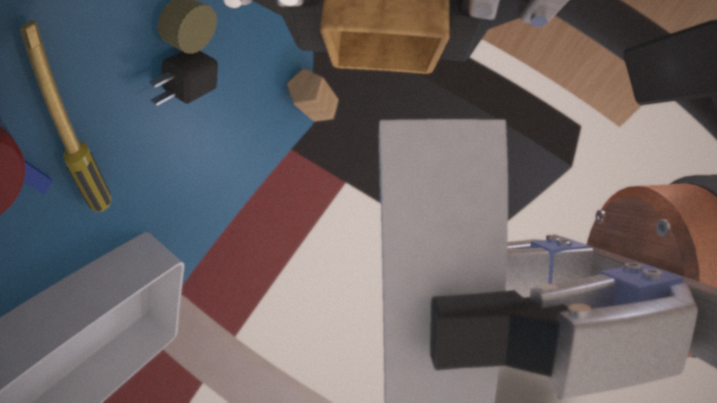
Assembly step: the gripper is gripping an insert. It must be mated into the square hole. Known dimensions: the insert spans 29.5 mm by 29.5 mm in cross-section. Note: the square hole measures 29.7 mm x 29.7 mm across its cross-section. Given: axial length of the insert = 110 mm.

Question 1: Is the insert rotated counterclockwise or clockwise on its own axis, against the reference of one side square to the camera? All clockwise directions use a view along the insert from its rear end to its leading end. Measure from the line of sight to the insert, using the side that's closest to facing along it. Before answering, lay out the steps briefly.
Across its leading end, its midline runs from (379, 129) to (486, 128)
Square to the camera, that would run from (380, 130) to (488, 126)
So it's rolled about 10° clockwise
Answer: clockwise

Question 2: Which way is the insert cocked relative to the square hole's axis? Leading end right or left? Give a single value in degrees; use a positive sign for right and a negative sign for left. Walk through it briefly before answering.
Leading end at (434, 128)
50 mm back along its center line: (436, 308)
If it were straight, that would be at (420, 310)
The difference has a component of 15.7 px right
At about 3.56 px/mm, that's 15.7 / 3.56 = 4.4 mm
Its rear end leans asin(4.4 / 50) = 5° that way, so its leading end points left
Answer: -5

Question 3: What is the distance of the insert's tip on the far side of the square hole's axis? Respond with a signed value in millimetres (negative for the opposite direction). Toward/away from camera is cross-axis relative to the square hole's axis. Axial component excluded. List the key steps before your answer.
Leading end at (434, 128), square hole at (383, 53)
Gap along the axis ≈ 22.6 mm
Pushed straight in, it lands at (437, 49)
Its miss has a component of 6.6 px closer to the camera
Scale that way ≈ 1.24 px/mm
Offset = 6.6 / 1.24 = 5.3 mm
Answer: -5.3

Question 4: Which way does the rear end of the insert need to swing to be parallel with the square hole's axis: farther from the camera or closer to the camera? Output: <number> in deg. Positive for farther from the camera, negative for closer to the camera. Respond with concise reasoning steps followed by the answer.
Leading end at (434, 128)
50 mm back along its center line: (436, 308)
If it were straight, that would be at (420, 310)
The difference has a component of 1.8 px farther from the camera
At about 1.2 px/mm, that's 1.8 / 1.2 = 1.5 mm
Its rear end leans asin(1.5 / 50) = 2° that way, so its leading end points closer to the camera
Answer: -2
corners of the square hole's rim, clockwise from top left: (326, 30), (442, 38), (426, 72), (338, 66)
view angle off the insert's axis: 83°
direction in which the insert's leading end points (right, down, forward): [-0.02, -1.00, -0.02]
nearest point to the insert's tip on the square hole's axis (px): (378, 127)
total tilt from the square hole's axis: 5°
